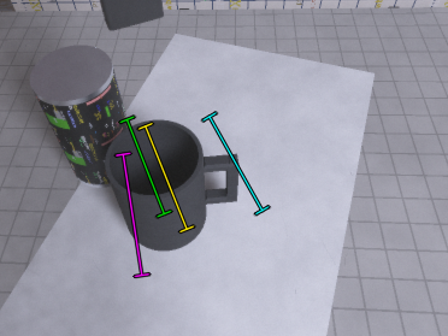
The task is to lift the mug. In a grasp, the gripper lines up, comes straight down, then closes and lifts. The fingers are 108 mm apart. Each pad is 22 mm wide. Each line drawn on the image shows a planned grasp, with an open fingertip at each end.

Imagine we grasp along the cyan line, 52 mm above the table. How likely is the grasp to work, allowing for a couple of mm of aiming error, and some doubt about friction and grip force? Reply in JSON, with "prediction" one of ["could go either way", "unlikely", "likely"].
{"prediction": "likely"}
